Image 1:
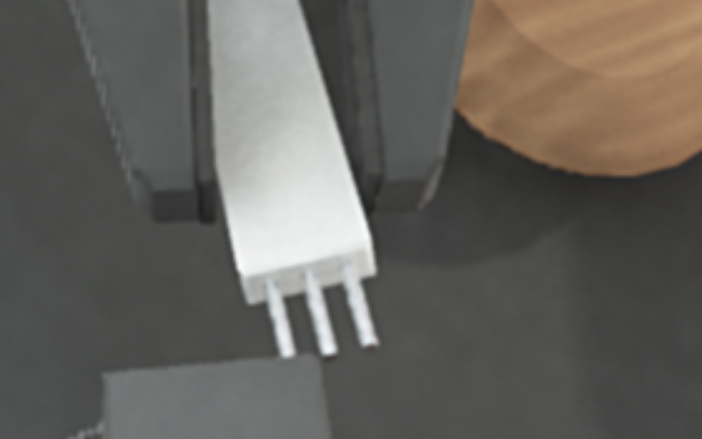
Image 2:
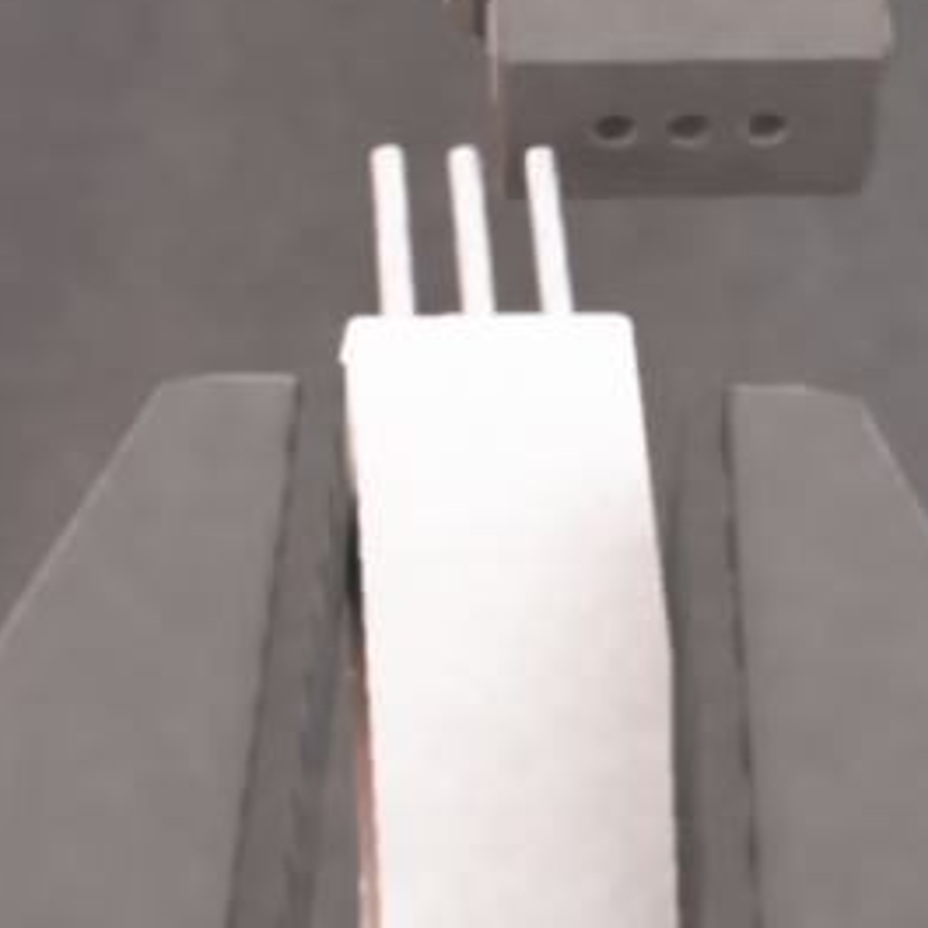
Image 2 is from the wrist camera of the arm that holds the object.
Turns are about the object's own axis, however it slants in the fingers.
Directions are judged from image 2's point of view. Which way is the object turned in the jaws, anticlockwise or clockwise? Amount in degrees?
9° clockwise
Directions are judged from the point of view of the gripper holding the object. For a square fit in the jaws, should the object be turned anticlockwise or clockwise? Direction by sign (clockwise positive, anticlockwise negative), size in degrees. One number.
-9
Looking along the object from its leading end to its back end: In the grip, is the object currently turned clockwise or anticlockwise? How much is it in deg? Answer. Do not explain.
9° anticlockwise
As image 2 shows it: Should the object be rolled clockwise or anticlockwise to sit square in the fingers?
anticlockwise
